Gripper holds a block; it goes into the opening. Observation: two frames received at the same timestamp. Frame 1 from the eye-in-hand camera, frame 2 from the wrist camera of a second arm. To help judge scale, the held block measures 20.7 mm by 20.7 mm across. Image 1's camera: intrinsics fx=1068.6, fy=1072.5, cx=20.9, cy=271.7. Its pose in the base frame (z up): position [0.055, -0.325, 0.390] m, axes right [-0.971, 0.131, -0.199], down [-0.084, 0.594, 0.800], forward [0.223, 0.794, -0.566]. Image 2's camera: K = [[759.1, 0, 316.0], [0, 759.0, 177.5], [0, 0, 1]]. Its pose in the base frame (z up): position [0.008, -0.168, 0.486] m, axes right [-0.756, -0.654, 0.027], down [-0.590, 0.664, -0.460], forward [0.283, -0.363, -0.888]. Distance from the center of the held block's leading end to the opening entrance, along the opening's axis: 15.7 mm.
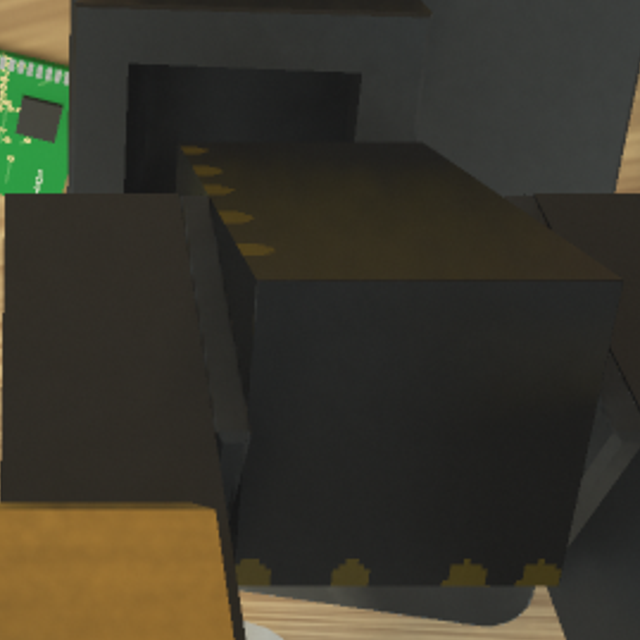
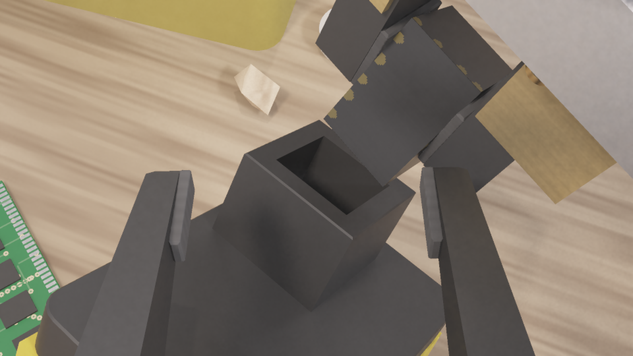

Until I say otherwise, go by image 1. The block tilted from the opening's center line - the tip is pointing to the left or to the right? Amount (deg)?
13.8° left
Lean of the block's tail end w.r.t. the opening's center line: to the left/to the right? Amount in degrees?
13.8° right
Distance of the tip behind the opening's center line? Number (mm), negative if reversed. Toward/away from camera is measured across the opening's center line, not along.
+2.2
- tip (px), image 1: x=289, y=256
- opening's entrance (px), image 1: x=234, y=179
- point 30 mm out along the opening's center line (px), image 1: x=212, y=283
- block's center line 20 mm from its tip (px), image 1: x=355, y=353
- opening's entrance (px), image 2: x=334, y=173
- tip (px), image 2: x=374, y=140
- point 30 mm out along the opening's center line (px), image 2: x=385, y=75
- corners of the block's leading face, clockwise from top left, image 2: x=323, y=118, x=366, y=98, x=421, y=160, x=382, y=187
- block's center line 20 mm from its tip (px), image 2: x=427, y=85
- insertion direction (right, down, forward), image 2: [-0.38, 0.75, 0.54]
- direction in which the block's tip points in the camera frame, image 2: [-0.55, 0.59, 0.59]
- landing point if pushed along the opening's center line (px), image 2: x=347, y=189
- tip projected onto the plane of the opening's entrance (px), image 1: x=290, y=205
